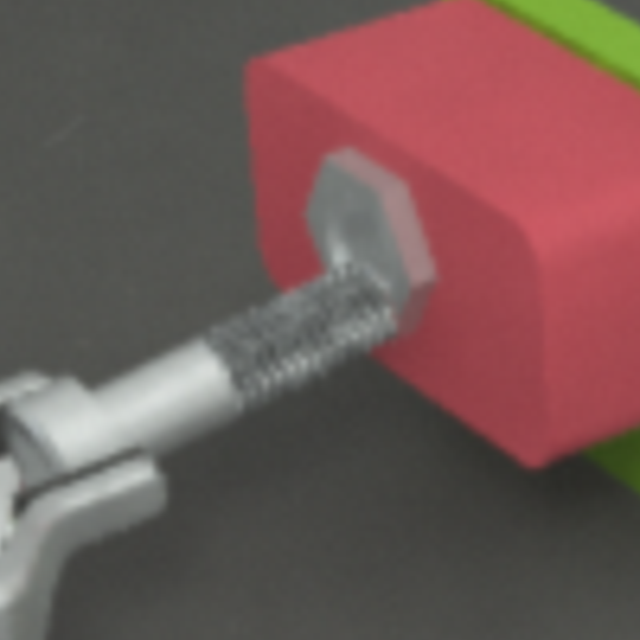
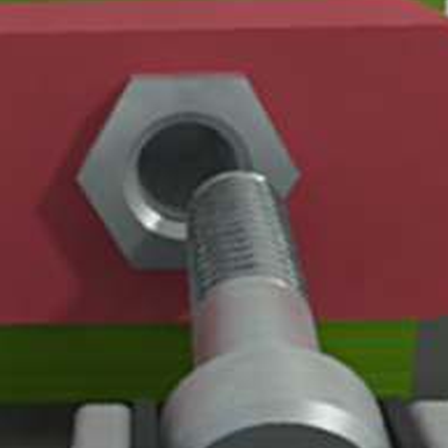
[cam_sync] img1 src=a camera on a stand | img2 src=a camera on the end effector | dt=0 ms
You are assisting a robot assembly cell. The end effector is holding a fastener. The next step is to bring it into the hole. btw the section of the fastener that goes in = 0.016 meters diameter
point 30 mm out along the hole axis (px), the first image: (210, 301)
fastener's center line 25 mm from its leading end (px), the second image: (247, 295)
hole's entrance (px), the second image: (187, 176)
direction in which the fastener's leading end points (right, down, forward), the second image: [0.04, -0.52, 0.86]
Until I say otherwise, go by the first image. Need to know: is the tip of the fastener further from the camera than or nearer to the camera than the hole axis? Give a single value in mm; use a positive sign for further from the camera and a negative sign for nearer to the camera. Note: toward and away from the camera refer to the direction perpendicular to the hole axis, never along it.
-3.1
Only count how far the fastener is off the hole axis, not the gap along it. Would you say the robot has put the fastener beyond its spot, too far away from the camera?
No
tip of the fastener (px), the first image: (374, 297)
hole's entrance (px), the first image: (357, 249)
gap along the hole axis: 1.6 mm
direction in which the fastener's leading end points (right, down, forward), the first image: [0.77, -0.45, 0.45]
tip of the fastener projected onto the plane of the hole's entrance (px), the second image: (234, 213)
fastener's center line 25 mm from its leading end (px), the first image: (254, 358)
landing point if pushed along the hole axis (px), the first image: (382, 295)
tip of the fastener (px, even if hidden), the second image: (235, 216)
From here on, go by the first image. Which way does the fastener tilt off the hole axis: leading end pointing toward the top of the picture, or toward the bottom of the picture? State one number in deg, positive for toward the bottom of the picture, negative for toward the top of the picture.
-7
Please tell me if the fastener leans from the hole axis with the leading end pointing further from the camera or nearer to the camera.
nearer
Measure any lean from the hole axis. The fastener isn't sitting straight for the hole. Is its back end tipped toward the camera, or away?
Away
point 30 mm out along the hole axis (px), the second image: (199, 236)
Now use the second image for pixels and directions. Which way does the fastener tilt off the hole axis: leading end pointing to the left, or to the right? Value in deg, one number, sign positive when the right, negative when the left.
4
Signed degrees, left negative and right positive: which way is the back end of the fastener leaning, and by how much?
-4°
